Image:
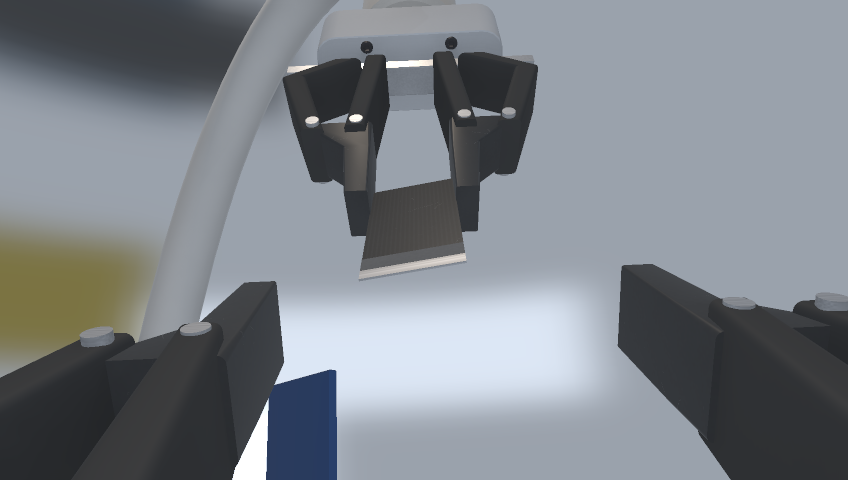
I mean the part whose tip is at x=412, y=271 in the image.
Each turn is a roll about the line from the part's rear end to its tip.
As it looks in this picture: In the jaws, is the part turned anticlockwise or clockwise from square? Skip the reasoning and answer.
anticlockwise
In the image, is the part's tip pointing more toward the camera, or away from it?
toward
